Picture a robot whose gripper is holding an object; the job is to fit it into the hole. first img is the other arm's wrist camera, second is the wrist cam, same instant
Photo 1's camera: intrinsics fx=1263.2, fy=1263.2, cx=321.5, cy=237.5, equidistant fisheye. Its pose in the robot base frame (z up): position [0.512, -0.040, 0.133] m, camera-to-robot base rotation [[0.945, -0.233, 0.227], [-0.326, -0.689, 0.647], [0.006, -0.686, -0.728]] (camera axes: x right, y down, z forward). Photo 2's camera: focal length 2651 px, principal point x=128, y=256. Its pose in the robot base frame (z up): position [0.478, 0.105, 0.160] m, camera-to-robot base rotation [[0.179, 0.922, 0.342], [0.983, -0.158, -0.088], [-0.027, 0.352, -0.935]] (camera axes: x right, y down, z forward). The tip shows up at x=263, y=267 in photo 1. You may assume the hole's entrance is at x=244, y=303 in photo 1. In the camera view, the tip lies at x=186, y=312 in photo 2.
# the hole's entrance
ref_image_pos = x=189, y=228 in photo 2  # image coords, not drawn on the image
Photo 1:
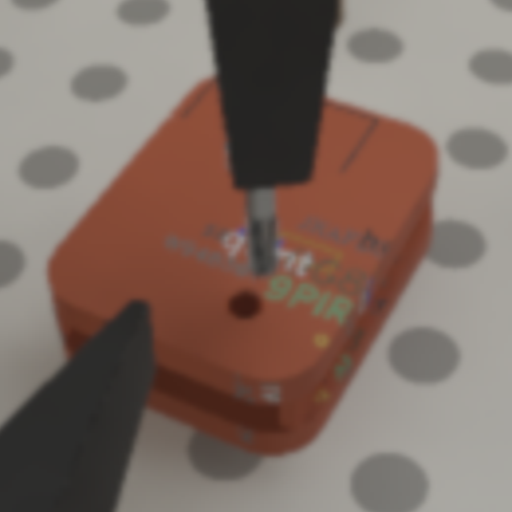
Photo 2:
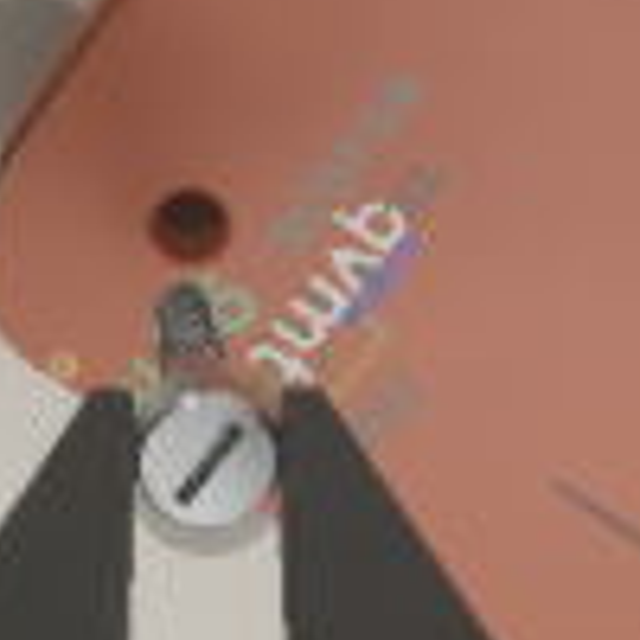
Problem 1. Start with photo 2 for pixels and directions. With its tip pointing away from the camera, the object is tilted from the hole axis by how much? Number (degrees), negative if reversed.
0
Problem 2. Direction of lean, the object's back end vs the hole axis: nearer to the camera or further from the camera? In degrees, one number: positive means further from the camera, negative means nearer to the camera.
0
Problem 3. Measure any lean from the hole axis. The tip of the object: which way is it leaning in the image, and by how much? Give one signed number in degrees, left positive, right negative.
3°
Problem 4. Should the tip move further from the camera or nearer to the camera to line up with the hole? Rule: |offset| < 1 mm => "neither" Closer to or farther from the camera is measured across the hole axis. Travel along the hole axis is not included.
Nearer
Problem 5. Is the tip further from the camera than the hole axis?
Yes
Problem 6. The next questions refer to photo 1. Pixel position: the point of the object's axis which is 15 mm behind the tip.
x=259, y=197
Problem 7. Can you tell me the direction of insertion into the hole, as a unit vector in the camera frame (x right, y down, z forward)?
[-0.01, 0.69, 0.73]
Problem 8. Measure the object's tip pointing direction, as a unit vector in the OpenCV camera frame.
[0.01, 0.73, 0.69]
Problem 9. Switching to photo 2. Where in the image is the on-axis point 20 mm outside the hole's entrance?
x=188, y=329
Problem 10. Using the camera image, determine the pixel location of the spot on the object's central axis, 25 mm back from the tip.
x=207, y=456
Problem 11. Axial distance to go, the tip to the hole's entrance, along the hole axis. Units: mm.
8 mm
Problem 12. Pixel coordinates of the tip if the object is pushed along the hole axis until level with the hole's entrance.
x=187, y=270
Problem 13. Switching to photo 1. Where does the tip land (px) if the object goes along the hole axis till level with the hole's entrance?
x=265, y=301
